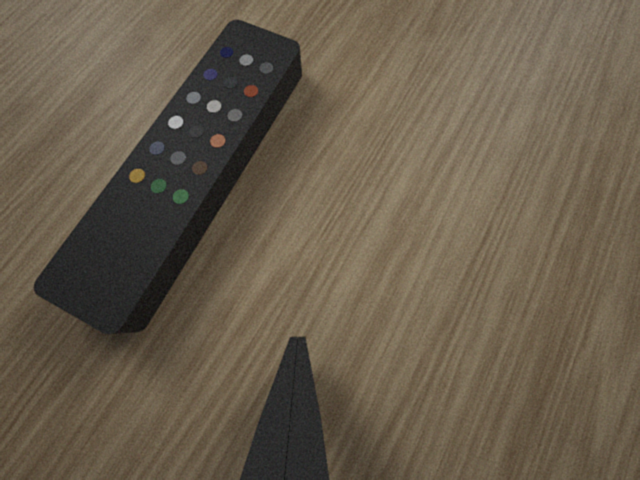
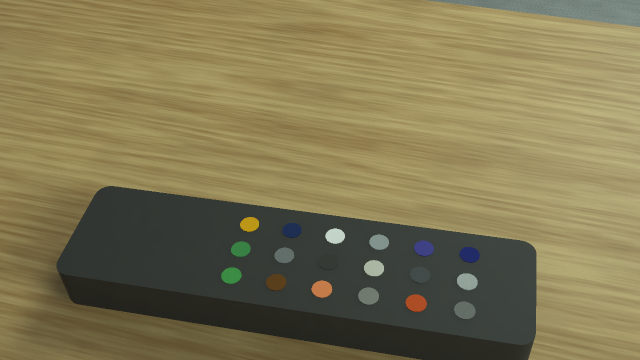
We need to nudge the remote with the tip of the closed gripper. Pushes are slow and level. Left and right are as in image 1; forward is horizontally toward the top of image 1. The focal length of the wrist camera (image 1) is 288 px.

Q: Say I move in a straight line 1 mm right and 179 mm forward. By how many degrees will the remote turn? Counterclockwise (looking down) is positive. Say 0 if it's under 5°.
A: 0
